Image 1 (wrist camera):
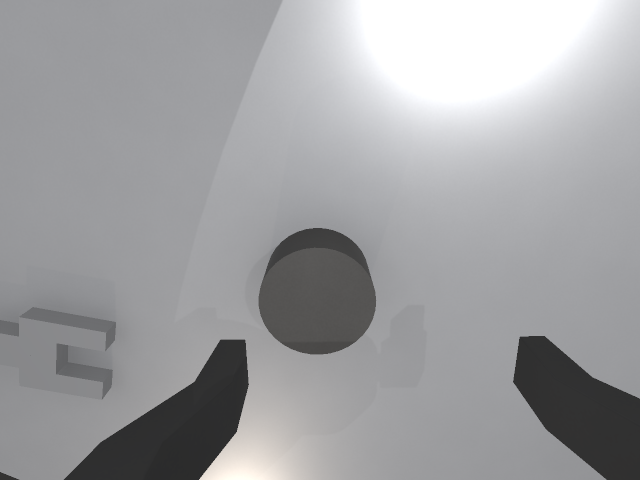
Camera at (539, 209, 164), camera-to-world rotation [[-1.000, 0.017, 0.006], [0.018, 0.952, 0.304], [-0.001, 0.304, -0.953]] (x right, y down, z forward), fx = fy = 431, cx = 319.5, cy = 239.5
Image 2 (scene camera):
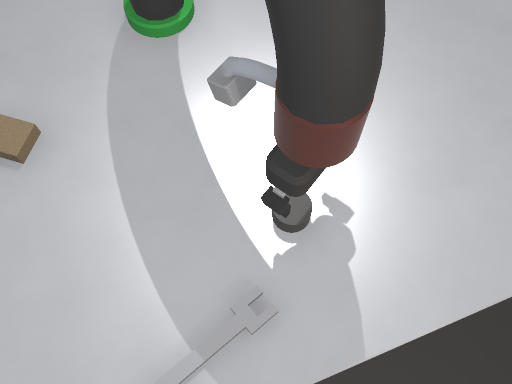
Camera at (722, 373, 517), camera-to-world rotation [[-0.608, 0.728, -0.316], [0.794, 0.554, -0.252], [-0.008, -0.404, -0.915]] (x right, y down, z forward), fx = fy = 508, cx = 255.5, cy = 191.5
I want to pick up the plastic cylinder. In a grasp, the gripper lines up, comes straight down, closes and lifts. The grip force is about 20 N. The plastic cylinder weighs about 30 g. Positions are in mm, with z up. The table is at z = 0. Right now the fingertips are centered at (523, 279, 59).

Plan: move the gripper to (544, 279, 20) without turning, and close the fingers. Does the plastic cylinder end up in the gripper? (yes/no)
yes

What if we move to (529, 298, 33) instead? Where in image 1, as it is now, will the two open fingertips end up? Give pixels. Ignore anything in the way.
(244, 367) and (459, 365)

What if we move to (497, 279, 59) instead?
(338, 361) and (607, 358)
